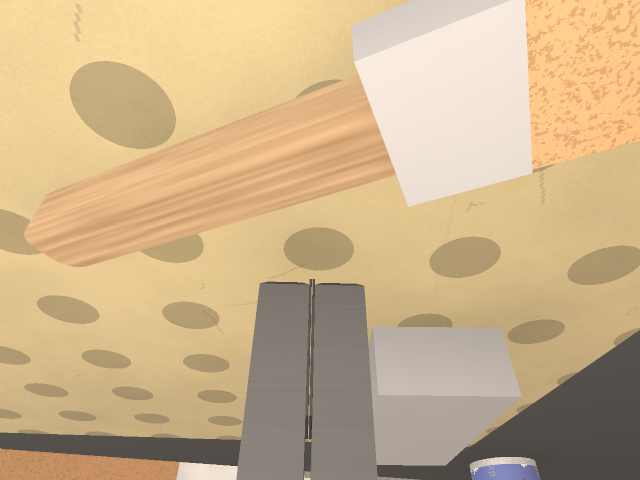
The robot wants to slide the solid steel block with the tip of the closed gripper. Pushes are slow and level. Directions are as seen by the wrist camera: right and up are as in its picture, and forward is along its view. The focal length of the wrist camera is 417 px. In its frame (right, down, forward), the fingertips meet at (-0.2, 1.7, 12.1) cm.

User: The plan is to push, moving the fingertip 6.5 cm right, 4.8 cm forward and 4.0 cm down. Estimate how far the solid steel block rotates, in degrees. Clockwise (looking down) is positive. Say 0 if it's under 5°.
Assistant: 14
